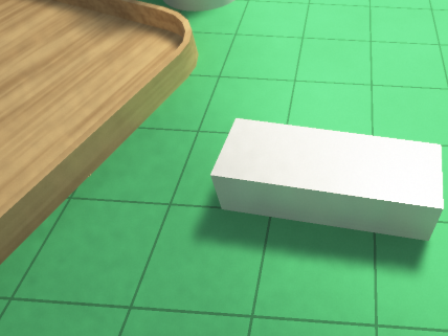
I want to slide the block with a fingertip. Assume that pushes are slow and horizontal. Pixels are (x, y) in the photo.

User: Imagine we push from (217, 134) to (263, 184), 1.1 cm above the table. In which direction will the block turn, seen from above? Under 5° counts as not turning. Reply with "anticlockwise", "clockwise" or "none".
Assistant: anticlockwise
